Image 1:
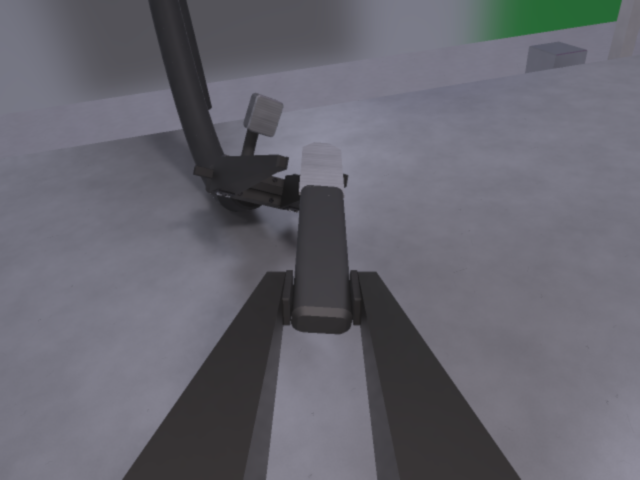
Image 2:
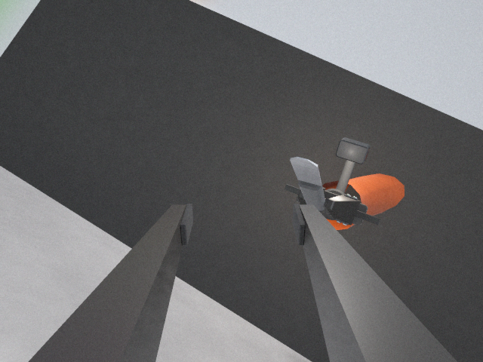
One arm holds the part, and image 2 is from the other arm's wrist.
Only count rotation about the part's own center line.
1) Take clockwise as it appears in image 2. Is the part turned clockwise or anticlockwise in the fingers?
Anticlockwise
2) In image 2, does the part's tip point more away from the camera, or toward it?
Toward
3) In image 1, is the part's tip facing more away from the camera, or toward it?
Away
